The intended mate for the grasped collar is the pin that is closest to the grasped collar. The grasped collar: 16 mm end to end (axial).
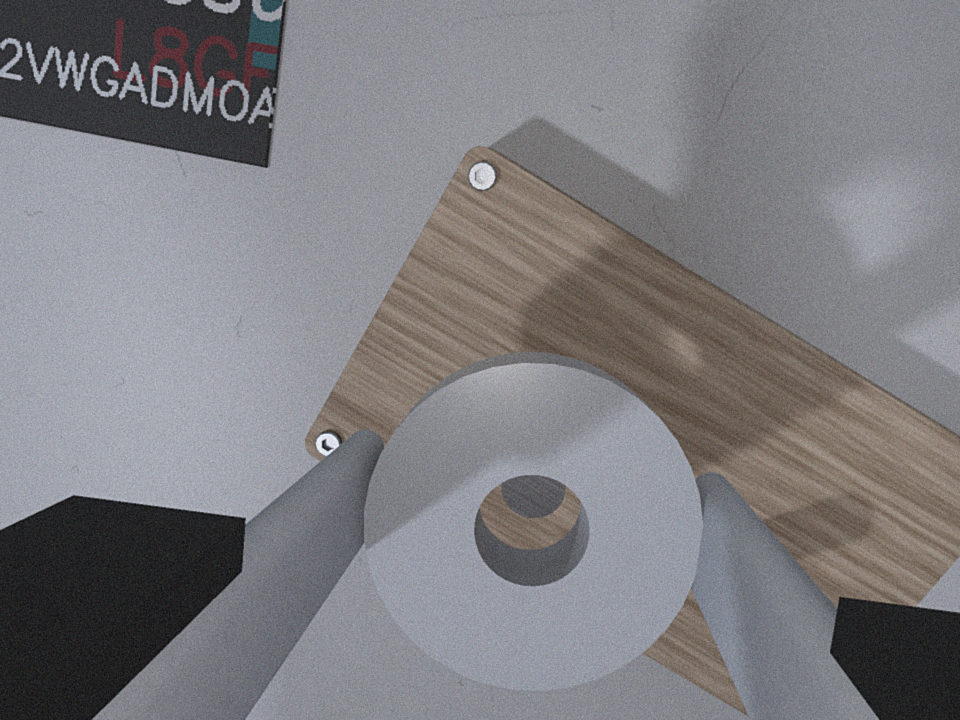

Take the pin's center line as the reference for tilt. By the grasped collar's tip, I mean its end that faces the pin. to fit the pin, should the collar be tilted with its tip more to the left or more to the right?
right

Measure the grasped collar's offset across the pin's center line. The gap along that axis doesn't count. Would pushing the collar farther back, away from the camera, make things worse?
No

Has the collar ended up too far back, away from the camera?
No

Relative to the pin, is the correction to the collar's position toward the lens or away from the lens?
Away from the lens

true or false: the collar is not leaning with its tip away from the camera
false

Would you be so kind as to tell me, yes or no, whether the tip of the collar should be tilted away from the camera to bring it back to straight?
No
